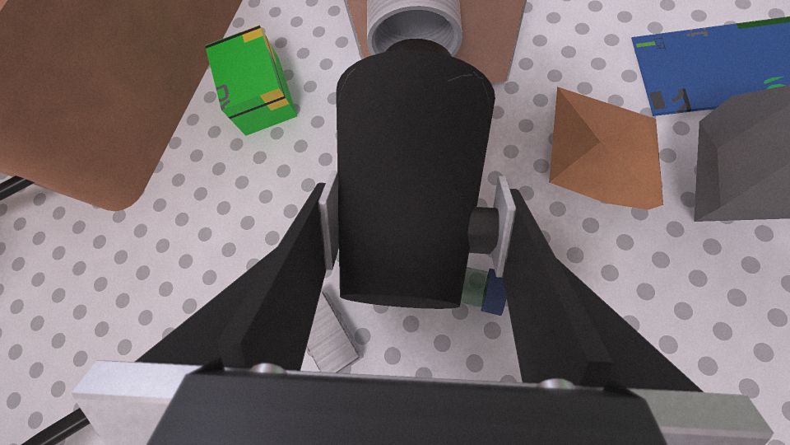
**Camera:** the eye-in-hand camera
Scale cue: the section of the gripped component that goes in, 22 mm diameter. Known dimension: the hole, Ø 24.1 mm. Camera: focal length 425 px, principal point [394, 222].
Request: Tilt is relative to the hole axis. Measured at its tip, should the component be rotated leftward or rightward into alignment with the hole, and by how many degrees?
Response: Leftward, 6°
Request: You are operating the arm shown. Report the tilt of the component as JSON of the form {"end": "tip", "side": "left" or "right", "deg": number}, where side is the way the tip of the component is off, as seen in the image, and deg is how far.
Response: {"end": "tip", "side": "right", "deg": 6}
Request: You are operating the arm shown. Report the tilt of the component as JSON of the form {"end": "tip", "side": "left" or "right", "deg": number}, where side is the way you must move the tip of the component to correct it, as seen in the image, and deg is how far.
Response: {"end": "tip", "side": "left", "deg": 6}
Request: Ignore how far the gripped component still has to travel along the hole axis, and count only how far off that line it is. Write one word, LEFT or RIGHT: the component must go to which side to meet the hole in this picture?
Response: LEFT
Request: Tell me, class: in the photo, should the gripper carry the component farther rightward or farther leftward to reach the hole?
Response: It should carry it farther leftward.
